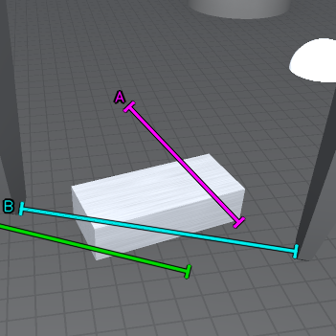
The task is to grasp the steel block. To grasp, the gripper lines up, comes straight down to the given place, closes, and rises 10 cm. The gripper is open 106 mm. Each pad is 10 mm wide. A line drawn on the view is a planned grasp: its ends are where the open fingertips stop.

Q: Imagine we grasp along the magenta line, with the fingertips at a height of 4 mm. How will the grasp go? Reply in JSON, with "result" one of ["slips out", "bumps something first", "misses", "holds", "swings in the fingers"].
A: {"result": "slips out"}
